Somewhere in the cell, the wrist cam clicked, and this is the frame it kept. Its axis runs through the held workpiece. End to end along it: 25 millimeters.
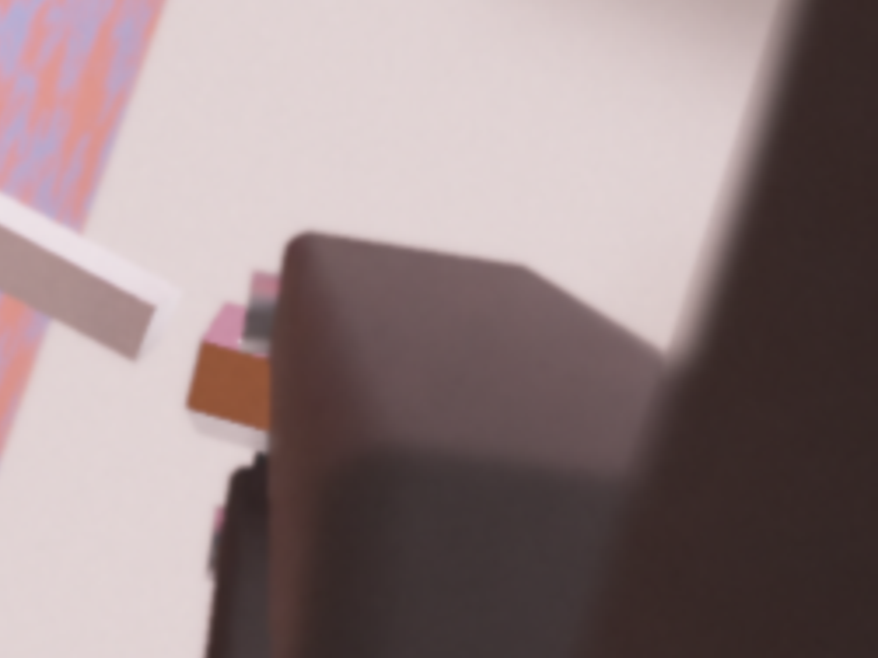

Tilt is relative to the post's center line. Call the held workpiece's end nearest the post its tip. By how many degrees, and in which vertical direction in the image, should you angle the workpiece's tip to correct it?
12.1° up
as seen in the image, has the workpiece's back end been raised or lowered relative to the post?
it's been raised.
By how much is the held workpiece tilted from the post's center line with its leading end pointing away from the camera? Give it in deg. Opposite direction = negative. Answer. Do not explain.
+4.5
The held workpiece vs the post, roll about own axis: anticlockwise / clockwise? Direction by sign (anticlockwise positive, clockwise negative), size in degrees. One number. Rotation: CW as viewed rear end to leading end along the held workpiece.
+18.5
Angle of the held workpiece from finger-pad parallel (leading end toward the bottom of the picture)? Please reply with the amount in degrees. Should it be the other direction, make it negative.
0.0
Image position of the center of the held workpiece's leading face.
[208, 366]
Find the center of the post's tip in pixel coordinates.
[158, 326]
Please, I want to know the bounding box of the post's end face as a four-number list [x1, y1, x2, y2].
[133, 289, 182, 365]
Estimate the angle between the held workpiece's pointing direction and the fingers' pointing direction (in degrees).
74.4
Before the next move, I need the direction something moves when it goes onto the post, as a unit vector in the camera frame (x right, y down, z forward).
[-0.88, -0.47, 0.10]
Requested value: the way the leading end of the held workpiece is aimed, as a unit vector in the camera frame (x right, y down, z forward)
[-0.95, -0.27, 0.17]
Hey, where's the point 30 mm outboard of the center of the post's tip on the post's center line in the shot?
[445, 480]
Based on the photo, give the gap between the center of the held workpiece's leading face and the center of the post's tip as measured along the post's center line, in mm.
5.7
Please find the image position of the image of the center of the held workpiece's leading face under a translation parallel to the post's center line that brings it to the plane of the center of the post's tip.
[154, 338]
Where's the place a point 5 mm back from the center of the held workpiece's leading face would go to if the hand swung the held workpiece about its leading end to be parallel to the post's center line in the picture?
[255, 392]
